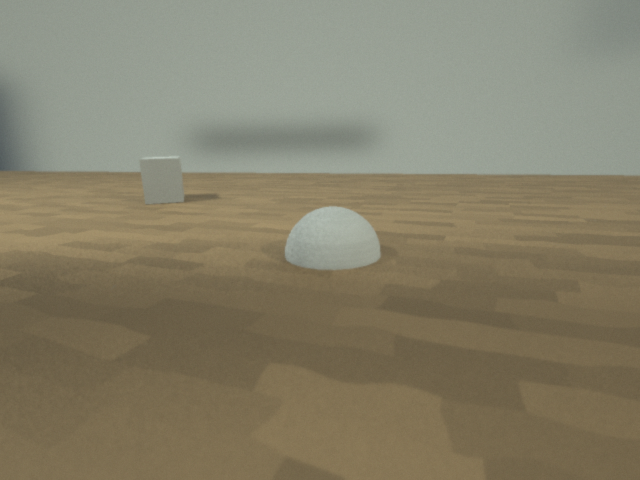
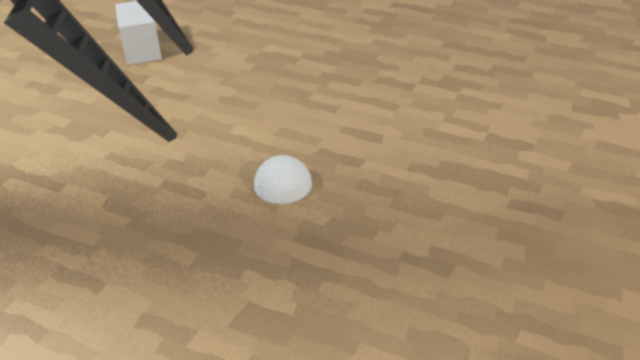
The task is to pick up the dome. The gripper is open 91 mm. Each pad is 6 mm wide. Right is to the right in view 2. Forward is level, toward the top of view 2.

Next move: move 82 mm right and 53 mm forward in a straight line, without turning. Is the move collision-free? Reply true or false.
true
